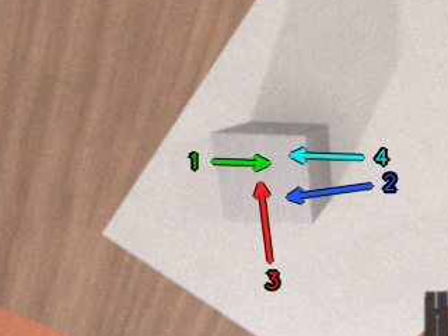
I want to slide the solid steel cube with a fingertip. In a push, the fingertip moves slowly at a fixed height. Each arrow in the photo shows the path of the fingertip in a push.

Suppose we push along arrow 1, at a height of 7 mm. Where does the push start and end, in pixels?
From (213, 161) to (267, 163)

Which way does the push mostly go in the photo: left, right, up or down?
right

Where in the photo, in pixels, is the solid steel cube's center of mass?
(279, 169)

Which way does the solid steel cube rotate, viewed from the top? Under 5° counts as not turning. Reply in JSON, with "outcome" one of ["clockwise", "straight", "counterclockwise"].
{"outcome": "straight"}
